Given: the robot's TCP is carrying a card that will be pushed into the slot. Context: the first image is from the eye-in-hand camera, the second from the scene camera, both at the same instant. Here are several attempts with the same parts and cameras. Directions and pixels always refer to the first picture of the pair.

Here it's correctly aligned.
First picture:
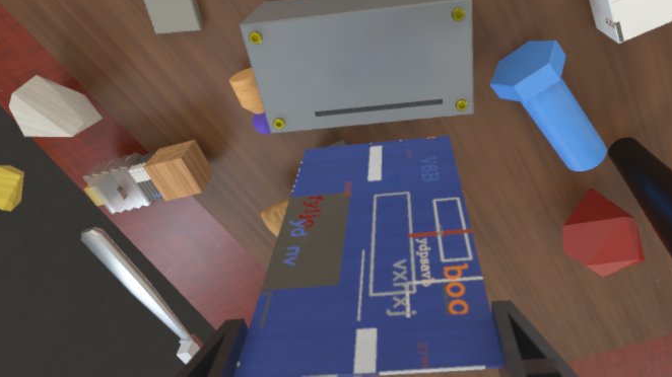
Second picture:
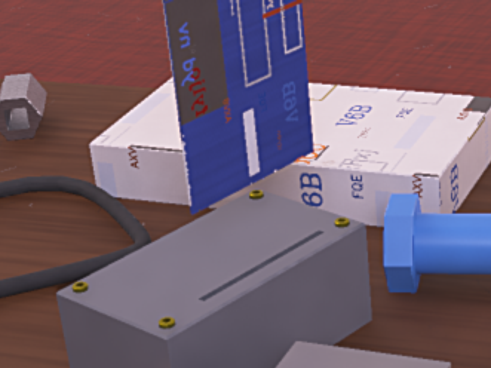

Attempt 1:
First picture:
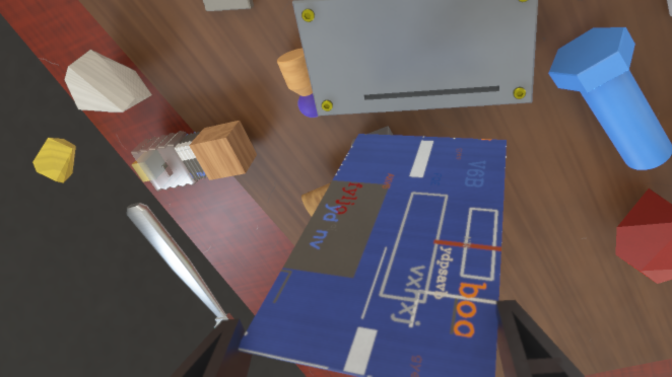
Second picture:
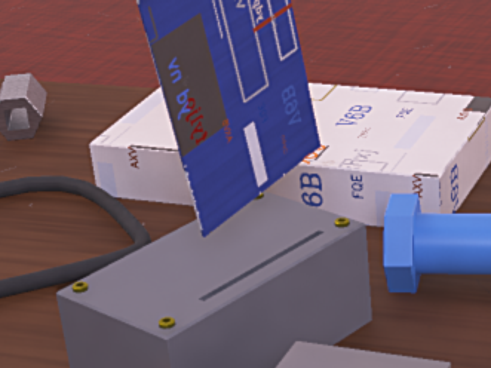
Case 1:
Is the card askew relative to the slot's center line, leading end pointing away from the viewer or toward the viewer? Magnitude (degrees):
Toward, 2 degrees
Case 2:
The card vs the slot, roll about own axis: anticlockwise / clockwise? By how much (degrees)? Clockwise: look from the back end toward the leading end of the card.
0 degrees
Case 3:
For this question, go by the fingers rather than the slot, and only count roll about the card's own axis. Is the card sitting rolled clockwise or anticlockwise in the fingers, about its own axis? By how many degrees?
0 degrees
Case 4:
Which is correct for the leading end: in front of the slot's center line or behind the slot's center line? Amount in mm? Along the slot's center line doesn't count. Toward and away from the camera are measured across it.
Behind, 4 mm
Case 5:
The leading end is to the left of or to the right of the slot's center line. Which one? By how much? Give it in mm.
Left, 1 mm

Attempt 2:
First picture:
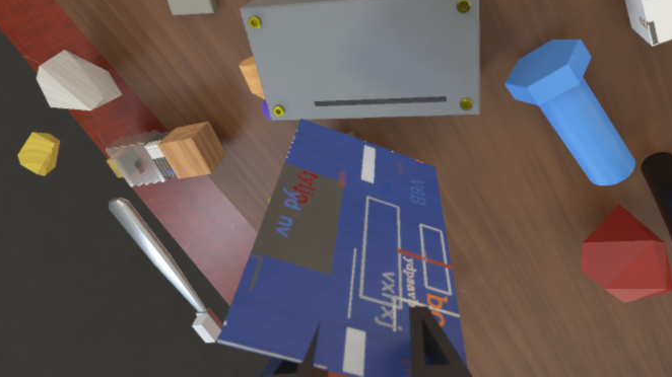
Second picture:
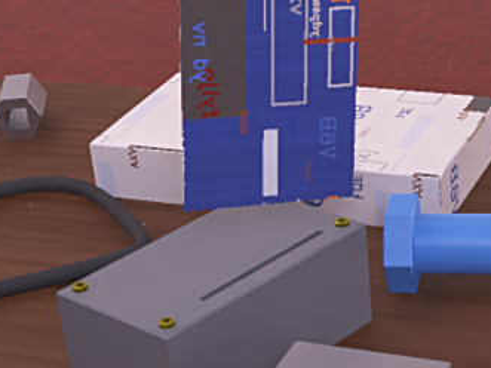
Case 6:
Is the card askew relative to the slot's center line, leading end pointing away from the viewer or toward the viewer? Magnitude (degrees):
Away, 3 degrees
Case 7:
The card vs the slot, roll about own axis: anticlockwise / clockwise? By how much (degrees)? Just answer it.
Clockwise, 30 degrees
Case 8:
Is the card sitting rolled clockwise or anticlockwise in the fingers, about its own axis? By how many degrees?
Clockwise, 30 degrees
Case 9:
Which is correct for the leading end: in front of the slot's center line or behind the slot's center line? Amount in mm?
Behind, 6 mm
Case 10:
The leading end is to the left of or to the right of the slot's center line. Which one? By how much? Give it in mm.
Right, 2 mm

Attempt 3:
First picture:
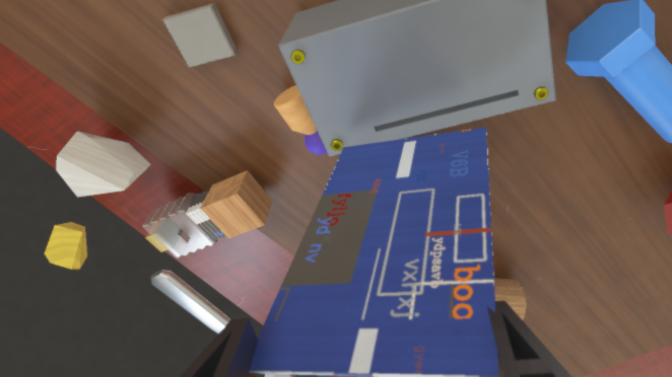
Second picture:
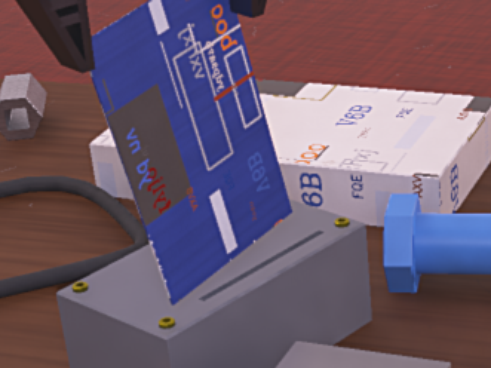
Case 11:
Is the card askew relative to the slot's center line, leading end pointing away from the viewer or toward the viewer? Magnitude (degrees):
Away, 2 degrees
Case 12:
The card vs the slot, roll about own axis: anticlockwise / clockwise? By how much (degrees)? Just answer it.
Clockwise, 1 degree
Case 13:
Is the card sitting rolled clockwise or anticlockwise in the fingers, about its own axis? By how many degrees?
Anticlockwise, 9 degrees
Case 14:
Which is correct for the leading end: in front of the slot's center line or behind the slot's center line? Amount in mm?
Behind, 3 mm
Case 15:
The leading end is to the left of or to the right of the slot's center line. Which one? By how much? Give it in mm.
Left, 14 mm
